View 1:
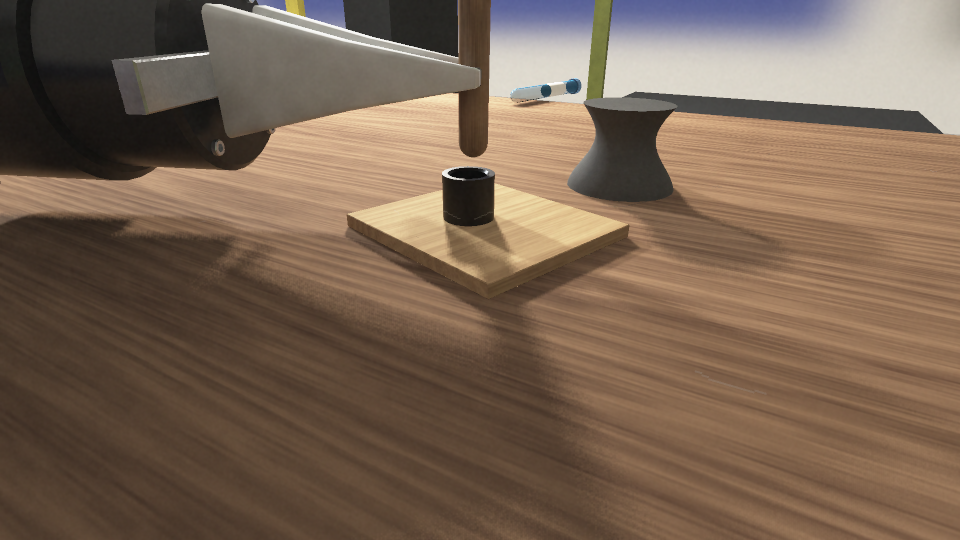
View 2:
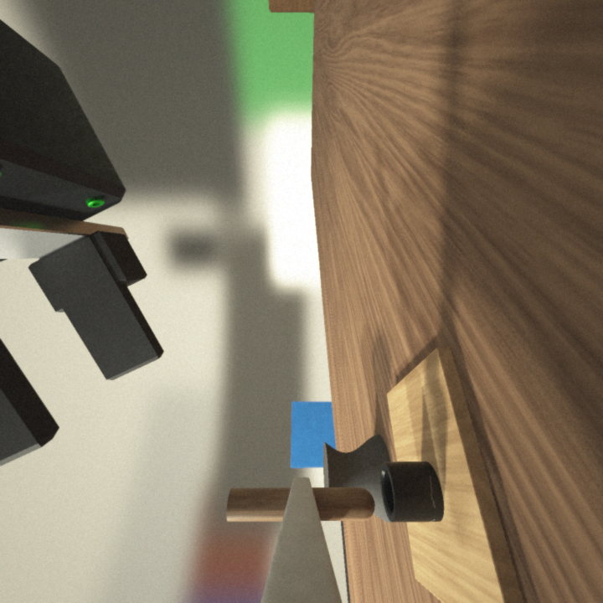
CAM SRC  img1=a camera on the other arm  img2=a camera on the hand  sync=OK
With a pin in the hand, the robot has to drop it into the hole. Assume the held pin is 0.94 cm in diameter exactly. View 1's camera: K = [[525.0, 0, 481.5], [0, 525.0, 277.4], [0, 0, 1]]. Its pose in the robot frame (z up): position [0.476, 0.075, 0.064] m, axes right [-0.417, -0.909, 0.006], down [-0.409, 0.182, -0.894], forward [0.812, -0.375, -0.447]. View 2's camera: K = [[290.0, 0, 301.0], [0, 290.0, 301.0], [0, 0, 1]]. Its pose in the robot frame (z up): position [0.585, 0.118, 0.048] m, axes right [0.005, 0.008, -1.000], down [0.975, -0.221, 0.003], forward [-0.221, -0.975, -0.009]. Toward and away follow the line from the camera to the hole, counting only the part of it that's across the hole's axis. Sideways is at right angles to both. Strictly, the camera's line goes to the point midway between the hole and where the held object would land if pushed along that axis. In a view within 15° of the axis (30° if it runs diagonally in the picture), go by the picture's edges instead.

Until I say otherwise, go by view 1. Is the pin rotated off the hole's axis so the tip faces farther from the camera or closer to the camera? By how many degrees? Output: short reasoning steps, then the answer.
If it were straight, the pin would be seen about 76° from end-on
It's seen about 77° from end-on
Its back end leans 77 - 76 = 1° farther from the camera, so its tip points closer to the camera
Final answer: Closer, 1°
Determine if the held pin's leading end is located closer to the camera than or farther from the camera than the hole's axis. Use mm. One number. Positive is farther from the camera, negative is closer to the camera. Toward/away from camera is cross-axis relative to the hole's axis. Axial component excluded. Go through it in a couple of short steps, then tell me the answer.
View 1: tip at (473, 156), hole at (468, 173)
View 2: tip at (374, 503), hole at (387, 490)
Let g be the gap along the axis, d the offset away from view 1's camera, and s the offset to the right in view 1
s ≈ 1.5 mm
In view 1 it looks 5.1 mm out along the axis: 0.96 g + 0.26 d = 5.1
In view 2 it looks 3.7 mm across the axis (down is positive): 0.72 d - 0.69 s = 3.7
Solving: g = 3.5 mm, d = 6.6 mm
Final answer: 6.6
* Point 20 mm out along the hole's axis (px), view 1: (468, 107)
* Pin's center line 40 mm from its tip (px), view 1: (474, 19)
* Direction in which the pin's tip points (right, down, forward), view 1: [-0.02, 0.90, 0.44]
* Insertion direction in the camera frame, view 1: [-0.01, 0.89, 0.45]
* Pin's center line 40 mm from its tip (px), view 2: (256, 504)
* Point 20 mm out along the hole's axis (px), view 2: (326, 491)
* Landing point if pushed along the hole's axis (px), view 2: (384, 503)
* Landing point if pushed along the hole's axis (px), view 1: (473, 167)
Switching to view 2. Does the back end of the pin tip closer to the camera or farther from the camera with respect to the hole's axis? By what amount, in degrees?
Farther, 1°
